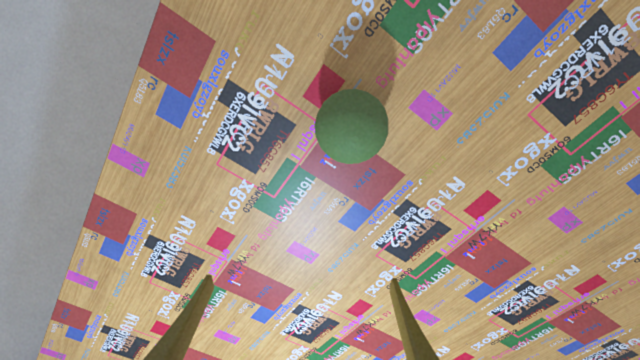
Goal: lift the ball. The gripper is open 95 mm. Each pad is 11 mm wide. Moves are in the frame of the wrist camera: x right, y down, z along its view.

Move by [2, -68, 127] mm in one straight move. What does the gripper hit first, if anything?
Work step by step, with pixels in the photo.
Path of the gripper's tip: [301, 282] to [312, 167]
Height above the table: 168 mm to 24 mm
Nothing is in the way.
Answer: Nothing
